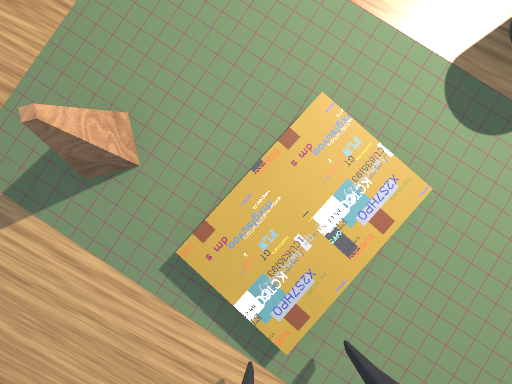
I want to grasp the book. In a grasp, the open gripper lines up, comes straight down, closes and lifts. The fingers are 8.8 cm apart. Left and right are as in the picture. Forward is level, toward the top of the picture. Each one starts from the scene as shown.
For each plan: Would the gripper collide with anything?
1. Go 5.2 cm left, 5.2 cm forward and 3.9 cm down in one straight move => Yes.
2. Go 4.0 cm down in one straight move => Yes.
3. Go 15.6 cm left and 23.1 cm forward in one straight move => Yes.
